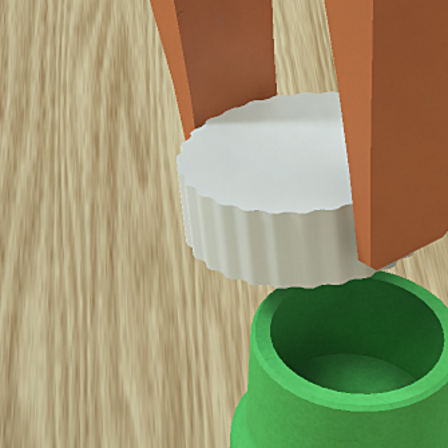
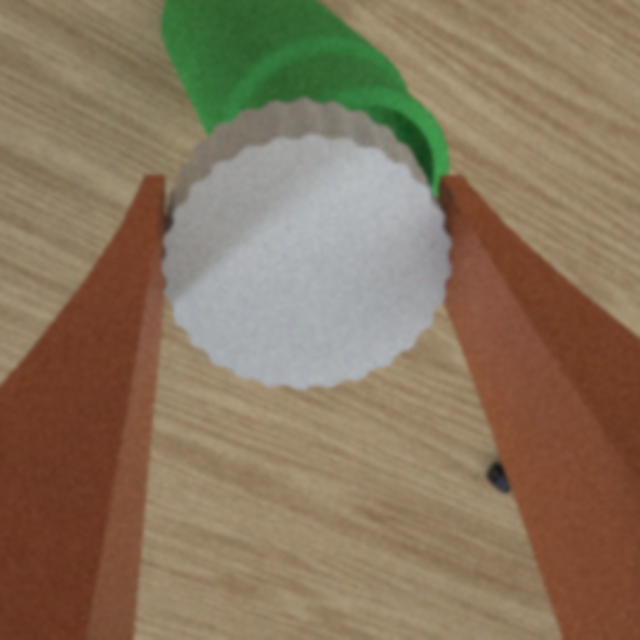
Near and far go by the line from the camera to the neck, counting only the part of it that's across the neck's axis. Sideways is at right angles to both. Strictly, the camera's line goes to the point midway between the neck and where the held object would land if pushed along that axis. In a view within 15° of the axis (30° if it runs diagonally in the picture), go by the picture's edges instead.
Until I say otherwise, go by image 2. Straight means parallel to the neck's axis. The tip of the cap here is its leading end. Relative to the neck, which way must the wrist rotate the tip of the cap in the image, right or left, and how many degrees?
Left, 9.9 degrees
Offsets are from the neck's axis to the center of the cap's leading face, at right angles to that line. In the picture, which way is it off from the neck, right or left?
left
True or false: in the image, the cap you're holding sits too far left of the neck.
True
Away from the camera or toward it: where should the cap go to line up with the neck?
Away from it
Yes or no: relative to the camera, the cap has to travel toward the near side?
No
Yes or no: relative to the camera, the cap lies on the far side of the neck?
No
